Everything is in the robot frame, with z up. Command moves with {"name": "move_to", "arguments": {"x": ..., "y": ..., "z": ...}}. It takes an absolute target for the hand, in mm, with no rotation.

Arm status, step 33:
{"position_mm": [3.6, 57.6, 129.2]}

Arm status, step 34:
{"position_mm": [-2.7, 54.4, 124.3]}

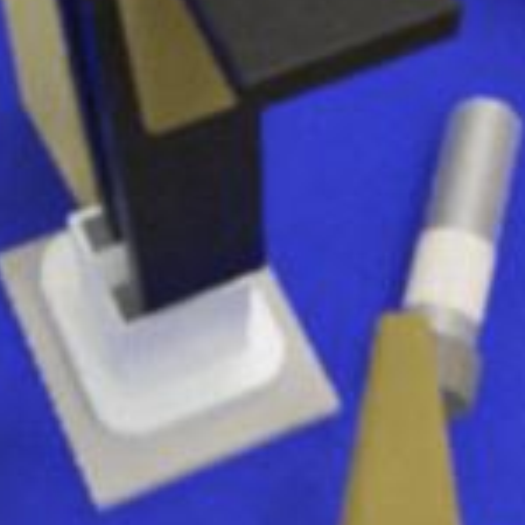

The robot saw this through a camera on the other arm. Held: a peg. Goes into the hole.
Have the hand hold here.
{"name": "move_to", "arguments": {"x": -2.7, "y": 54.4, "z": 124.3}}
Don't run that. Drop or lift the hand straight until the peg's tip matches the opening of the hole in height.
{"name": "move_to", "arguments": {"x": -2.7, "y": 54.4, "z": 115.7}}
